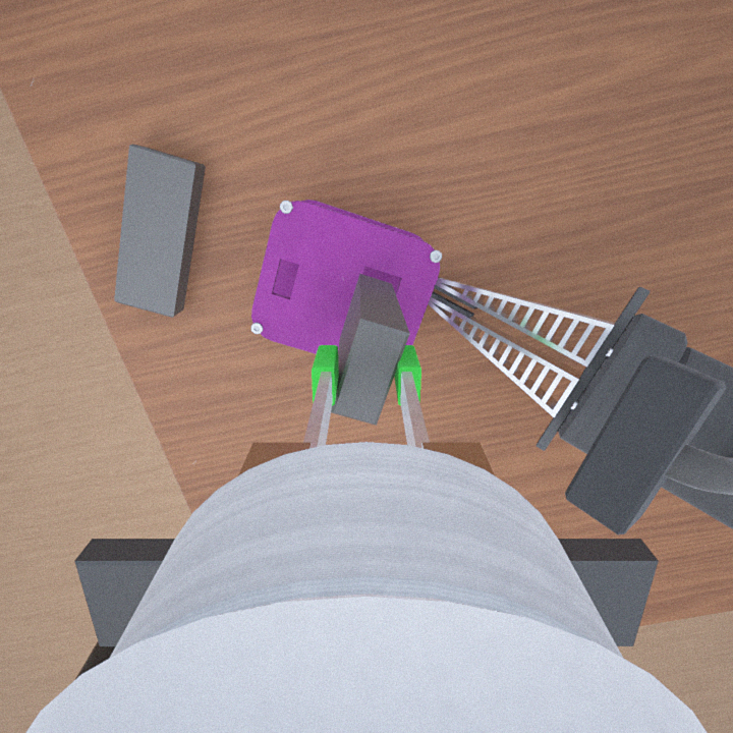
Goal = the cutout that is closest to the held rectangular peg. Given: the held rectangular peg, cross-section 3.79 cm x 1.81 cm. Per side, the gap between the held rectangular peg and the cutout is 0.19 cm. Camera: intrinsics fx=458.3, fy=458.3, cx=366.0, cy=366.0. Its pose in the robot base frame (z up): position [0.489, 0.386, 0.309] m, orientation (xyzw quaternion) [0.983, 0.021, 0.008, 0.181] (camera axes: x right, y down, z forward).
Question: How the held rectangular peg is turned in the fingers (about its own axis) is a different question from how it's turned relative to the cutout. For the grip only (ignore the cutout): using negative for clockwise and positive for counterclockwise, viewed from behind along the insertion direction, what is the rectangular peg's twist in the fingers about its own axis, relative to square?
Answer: -18°
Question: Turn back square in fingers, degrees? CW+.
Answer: -18°
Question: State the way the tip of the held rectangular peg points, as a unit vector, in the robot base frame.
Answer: [-0.01, 0.00, -1.00]
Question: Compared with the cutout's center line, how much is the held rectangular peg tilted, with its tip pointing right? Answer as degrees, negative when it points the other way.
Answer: 0
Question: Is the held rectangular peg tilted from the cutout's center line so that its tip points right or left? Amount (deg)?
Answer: 0°
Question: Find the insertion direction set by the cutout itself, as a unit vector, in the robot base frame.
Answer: [0.00, 0.00, -1.00]
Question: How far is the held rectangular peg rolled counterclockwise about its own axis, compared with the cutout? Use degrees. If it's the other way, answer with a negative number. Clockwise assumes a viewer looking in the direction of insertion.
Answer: 0
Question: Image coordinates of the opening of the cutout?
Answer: (372, 306)
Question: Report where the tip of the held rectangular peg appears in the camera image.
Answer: (365, 310)
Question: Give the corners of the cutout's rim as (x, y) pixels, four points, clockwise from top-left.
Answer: (365, 266), (402, 277), (378, 344), (343, 334)
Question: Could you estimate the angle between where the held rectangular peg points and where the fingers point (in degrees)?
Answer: 1
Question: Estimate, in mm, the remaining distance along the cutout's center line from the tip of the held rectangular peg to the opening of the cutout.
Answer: Hard to tell when looking along the axis: probably 0 to 15 mm. A look from the side would settle it.
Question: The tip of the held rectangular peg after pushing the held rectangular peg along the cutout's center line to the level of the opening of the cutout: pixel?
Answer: (365, 306)
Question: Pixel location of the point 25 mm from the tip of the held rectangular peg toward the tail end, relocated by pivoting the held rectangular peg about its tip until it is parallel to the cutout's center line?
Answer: (365, 322)
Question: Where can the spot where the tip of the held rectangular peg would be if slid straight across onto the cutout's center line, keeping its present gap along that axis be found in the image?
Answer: (372, 310)
